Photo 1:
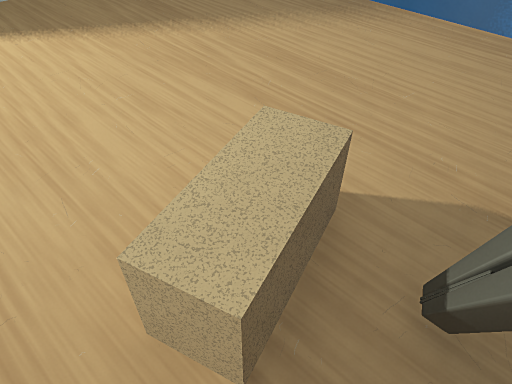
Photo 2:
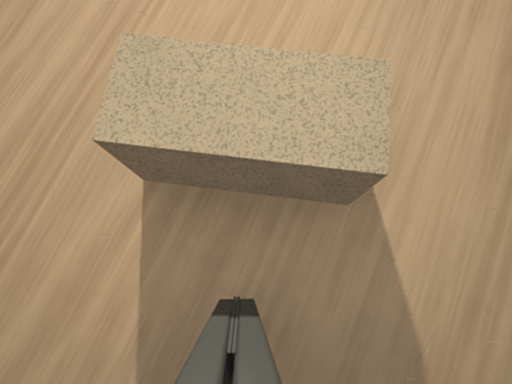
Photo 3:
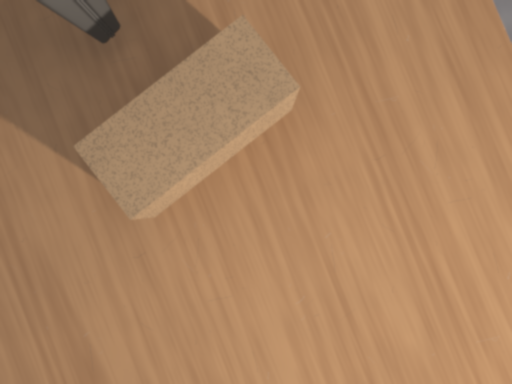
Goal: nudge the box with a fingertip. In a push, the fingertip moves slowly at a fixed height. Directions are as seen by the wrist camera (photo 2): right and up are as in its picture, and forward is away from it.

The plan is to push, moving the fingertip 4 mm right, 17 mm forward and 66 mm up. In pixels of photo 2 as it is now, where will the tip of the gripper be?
[248, 157]

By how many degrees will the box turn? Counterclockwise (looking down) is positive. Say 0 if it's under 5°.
0
